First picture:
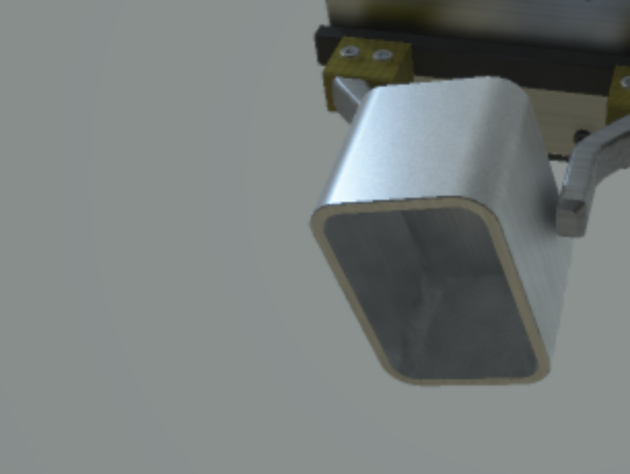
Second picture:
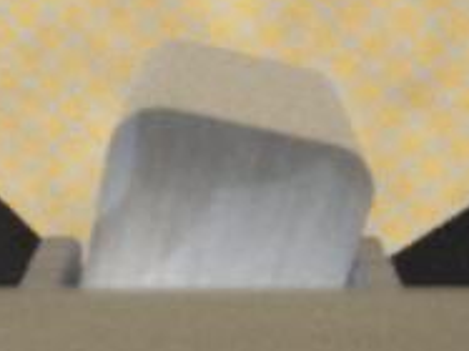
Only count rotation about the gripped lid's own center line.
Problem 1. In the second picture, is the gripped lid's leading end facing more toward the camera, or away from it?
away
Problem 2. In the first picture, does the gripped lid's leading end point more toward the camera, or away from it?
toward
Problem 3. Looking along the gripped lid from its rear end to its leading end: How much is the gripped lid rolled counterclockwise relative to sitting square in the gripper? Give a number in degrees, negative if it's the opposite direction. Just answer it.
-13.0
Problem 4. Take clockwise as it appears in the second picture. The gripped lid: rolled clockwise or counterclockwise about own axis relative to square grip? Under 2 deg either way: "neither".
clockwise
